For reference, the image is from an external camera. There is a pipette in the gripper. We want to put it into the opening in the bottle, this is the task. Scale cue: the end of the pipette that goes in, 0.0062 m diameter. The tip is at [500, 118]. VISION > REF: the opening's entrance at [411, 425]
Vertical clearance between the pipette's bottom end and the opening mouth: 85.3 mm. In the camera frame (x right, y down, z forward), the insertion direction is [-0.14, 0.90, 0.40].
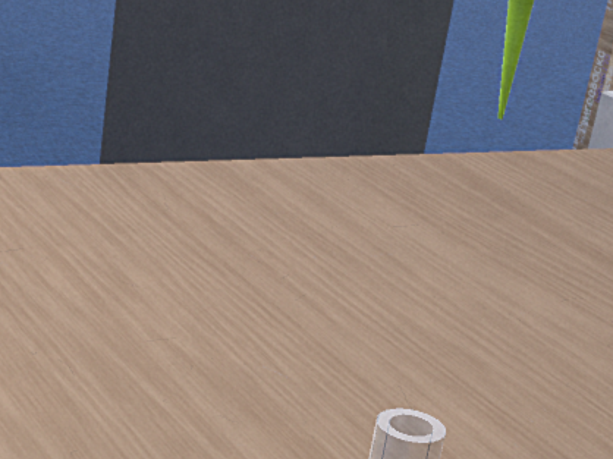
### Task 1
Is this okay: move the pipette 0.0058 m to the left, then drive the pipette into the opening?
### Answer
No. Swing the pipette's rear end 2° to the right and 3° toward the viewer, pivoting on its tip. Then make that move, and push it straight in.

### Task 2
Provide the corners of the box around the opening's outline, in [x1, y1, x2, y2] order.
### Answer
[389, 414, 433, 436]

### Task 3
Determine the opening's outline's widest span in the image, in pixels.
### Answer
45 px

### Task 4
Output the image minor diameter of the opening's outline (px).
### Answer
20 px

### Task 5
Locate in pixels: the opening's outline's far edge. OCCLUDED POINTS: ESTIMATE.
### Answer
[413, 415]

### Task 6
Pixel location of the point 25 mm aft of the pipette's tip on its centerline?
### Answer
[518, 14]

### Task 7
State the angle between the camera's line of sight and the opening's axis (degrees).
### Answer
63°

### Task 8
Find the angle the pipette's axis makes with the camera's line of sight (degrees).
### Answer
79°

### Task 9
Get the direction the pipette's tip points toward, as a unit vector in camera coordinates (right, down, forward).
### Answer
[-0.11, 0.93, 0.35]

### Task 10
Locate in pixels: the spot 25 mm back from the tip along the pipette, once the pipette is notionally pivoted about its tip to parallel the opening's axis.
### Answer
[522, 16]

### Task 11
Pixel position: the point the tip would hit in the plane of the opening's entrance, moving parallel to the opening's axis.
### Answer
[433, 427]
